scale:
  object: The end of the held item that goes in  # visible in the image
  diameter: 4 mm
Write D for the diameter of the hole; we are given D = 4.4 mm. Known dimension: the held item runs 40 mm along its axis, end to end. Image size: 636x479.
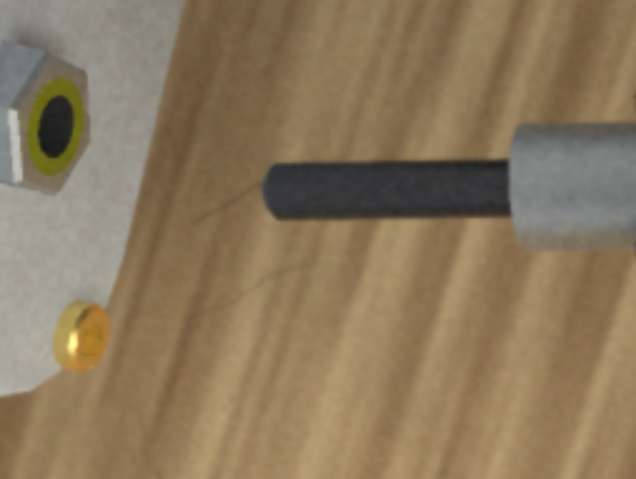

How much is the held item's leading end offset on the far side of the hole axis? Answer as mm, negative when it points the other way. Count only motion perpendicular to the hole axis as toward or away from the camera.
0.4
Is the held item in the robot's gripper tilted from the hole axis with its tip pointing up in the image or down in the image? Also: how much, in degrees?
14° down
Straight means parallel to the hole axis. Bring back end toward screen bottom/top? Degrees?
Toward screen bottom, 14°
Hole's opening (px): x=55, y=126
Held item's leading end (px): x=270, y=192
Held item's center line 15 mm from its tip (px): x=481, y=188
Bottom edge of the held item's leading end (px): x=270, y=212
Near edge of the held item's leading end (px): x=262, y=190
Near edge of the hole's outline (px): x=38, y=122
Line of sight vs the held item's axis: 68°
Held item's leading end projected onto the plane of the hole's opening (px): x=56, y=140
